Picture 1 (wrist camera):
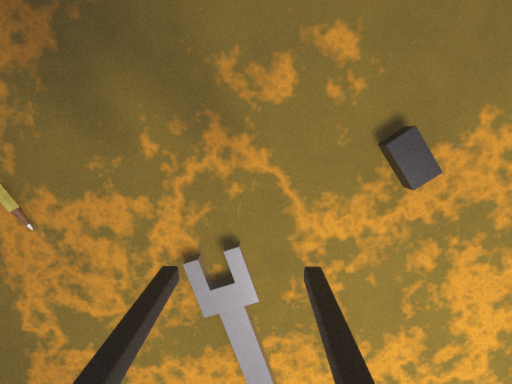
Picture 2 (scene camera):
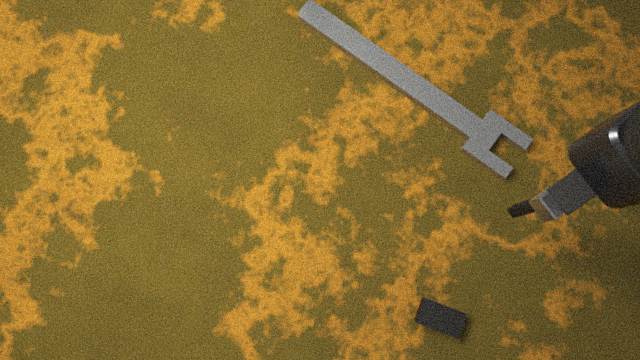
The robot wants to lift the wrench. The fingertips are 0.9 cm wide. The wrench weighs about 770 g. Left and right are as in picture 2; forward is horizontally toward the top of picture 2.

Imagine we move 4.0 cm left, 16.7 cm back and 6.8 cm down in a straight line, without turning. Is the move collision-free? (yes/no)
yes
